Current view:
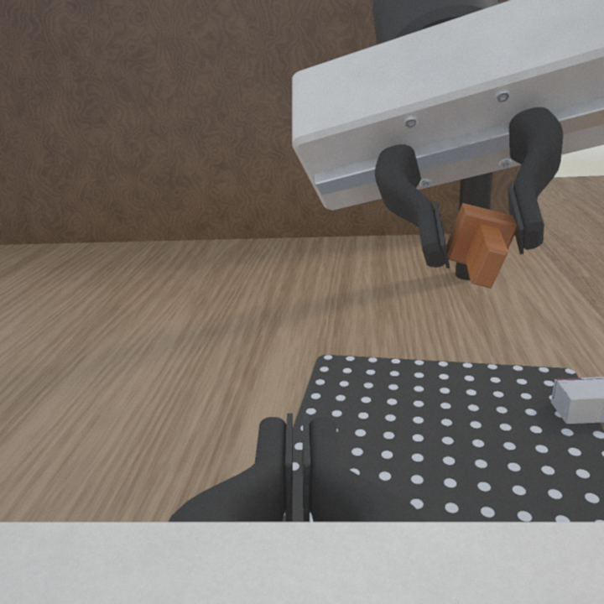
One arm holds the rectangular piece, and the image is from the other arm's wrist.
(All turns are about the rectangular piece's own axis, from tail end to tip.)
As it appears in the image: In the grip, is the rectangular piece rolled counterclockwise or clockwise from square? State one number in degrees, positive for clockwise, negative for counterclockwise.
+29.2

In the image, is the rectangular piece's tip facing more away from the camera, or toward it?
Toward

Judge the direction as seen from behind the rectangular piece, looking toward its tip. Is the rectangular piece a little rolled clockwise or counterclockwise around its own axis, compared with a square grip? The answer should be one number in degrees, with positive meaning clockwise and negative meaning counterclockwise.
-29.2
